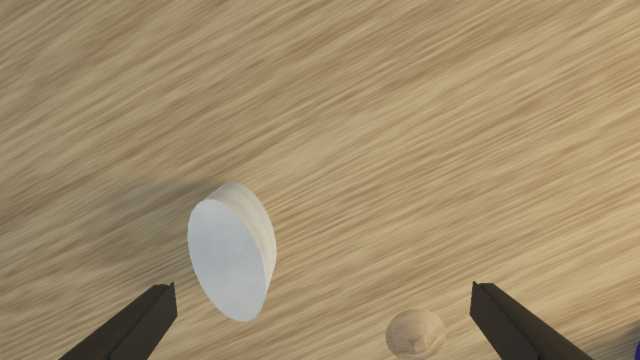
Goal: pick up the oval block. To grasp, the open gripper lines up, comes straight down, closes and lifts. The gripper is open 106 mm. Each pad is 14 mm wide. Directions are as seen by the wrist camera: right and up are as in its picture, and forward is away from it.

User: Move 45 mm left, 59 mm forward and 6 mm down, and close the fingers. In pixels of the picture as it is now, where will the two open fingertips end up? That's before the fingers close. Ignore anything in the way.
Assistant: [141, 270] and [336, 269]

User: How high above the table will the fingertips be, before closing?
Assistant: 36 mm

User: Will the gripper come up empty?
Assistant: No

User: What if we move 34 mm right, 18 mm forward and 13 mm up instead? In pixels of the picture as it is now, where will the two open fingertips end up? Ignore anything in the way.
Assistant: [276, 252] and [532, 251]

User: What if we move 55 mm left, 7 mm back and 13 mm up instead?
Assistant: [6, 269] and [317, 267]

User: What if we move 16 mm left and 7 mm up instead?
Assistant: [132, 279] and [426, 278]

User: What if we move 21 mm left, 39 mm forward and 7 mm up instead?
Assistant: [169, 253] and [389, 252]

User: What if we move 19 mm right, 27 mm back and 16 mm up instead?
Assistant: [202, 275] and [587, 273]

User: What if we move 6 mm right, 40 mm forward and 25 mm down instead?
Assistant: [225, 319] and [444, 319]
